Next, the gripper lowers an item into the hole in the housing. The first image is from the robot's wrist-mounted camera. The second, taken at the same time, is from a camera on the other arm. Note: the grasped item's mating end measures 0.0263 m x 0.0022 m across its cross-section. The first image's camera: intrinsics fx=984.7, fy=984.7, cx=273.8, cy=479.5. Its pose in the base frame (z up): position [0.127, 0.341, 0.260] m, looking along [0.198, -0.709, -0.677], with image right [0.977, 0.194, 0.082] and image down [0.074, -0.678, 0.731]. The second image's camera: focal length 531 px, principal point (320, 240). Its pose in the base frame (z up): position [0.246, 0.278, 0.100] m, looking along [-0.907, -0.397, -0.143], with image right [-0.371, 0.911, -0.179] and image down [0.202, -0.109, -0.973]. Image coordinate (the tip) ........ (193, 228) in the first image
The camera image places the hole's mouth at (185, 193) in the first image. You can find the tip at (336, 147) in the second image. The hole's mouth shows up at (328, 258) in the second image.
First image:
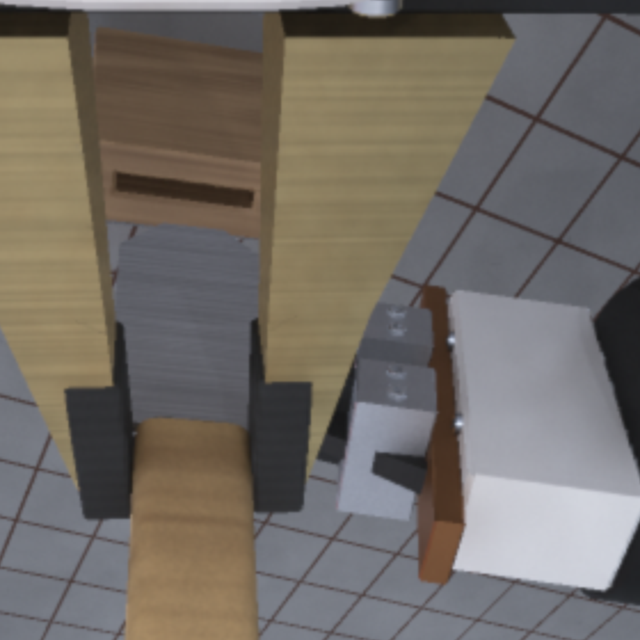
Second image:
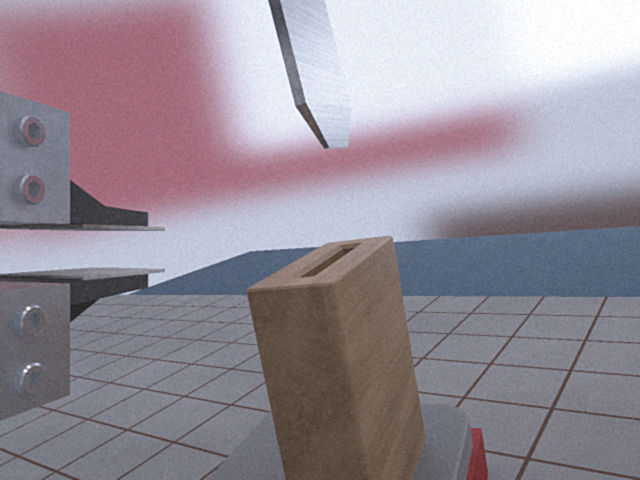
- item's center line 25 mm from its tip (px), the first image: (192, 321)
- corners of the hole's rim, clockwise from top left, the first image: (116, 174), (255, 193), (251, 211), (115, 193)
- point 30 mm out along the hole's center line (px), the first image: (189, 280)
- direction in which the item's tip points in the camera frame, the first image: [-0.05, -0.78, 0.62]
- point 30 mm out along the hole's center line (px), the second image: (302, 114)
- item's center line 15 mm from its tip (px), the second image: (317, 72)
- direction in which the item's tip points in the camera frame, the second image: [0.25, 0.96, 0.09]
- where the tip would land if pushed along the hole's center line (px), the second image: (355, 255)
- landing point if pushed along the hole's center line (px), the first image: (190, 166)
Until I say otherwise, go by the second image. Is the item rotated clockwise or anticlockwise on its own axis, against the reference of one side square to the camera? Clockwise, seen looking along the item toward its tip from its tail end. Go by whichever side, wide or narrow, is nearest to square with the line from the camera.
clockwise
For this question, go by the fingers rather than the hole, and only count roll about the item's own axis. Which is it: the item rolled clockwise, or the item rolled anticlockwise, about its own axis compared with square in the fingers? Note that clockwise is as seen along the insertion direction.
clockwise
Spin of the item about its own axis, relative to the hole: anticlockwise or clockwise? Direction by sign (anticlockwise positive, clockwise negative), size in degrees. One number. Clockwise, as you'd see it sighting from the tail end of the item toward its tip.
1
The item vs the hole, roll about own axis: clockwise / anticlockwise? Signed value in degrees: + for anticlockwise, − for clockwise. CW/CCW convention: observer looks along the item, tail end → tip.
1
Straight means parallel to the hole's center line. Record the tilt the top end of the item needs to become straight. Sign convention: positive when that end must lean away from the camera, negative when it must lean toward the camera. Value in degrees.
-3°
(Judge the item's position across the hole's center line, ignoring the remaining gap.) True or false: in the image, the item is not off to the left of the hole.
True
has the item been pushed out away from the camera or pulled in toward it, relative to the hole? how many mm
pulled in toward the camera, 2 mm
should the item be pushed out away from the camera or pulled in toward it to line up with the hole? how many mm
pushed out away from the camera, 2 mm
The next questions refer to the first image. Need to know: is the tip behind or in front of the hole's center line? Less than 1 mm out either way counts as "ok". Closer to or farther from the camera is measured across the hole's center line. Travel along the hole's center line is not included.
in front
